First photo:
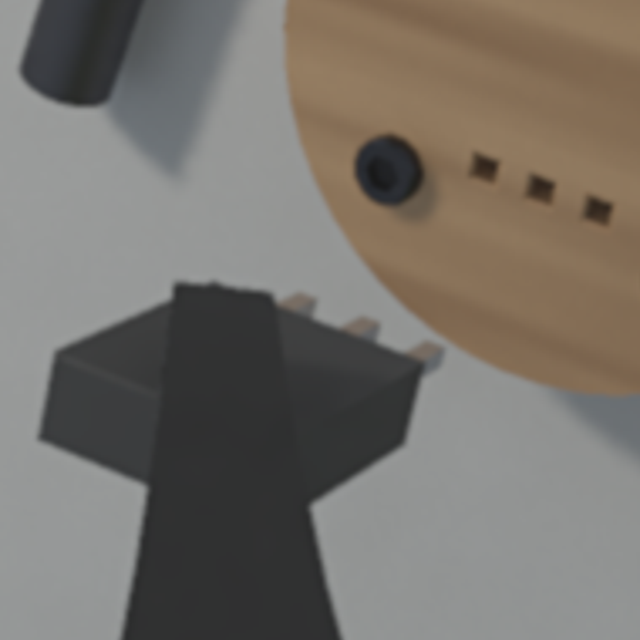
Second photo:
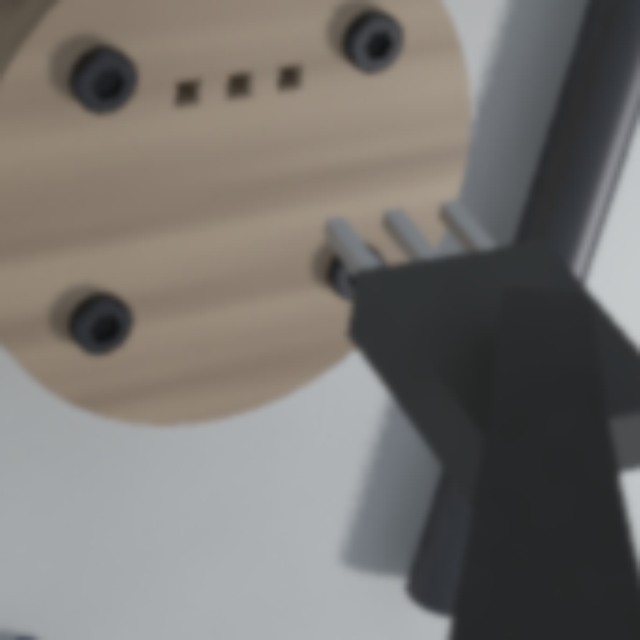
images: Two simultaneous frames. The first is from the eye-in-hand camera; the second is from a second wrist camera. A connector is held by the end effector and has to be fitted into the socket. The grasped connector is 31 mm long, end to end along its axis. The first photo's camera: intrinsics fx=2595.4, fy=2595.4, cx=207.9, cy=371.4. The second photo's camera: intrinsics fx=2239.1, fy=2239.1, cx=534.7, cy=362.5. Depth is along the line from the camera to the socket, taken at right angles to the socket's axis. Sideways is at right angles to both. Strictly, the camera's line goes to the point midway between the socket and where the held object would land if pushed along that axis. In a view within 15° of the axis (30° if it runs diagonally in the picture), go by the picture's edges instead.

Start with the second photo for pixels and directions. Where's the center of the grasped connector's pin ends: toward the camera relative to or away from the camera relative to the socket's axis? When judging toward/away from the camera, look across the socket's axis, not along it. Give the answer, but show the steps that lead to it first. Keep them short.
The second photo: tip at x=391, y=217, socket at x=239, y=85
The first photo: tip at x=369, y=328, socket at x=540, y=191
Let g be the gap along the axis, d the offset away from the second photo's camera, and s the offset downward in the second photo
s ≈ 0.7 mm
In the second photo it looks 15.7 mm out along the axis: 0.59 g + 0.81 d = 15.7
In the first photo it looks 1.7 mm across the axis (down is positive): -1.0 d = 1.7
Solving: g = 28.9 mm, d = -1.7 mm
So: Toward
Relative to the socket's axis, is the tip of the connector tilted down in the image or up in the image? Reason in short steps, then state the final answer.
Tip at x=391, y=217
10 mm back along its center line: x=448, y=288
If it were straight, that would be at x=459, y=271
The difference has a component of 20.4 px down in the image
At about 13.13 px/mm, that's 20.4 / 13.13 = 1.6 mm
Its back end leans asin(1.6 / 10) = 9° that way, so its tip points up in the image
So: Up
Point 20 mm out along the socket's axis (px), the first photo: x=414, y=272
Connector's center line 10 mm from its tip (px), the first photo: x=306, y=362
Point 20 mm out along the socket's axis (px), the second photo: x=352, y=175
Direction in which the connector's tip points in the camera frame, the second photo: [-0.48, -0.59, 0.65]
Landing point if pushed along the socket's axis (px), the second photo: x=222, y=81
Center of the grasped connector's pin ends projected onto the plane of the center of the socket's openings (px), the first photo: x=558, y=205
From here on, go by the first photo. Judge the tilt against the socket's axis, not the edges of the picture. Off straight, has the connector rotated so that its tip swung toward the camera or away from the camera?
Away from the camera
